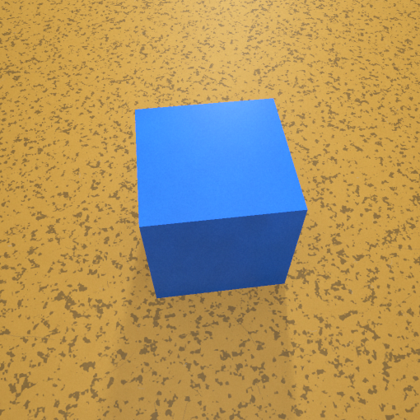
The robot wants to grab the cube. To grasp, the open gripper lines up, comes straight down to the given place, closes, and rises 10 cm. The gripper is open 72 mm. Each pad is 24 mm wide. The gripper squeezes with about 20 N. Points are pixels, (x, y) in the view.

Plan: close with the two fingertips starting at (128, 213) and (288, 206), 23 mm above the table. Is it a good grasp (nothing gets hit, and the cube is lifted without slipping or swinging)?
Yes
